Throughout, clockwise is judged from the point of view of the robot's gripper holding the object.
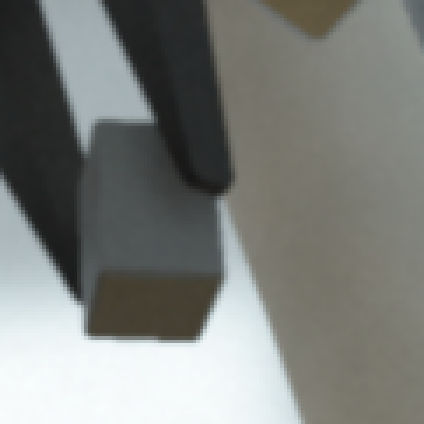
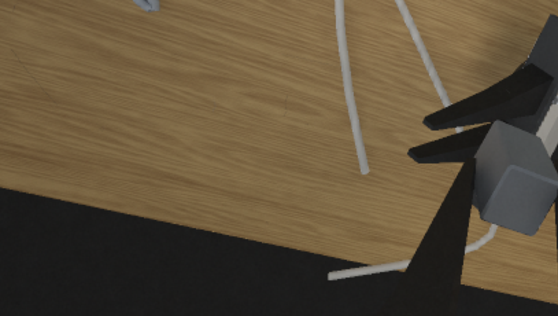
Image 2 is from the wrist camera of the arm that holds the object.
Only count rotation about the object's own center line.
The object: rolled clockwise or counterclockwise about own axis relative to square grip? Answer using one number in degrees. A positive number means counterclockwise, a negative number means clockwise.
-27
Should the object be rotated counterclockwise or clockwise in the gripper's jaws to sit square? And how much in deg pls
27° counterclockwise
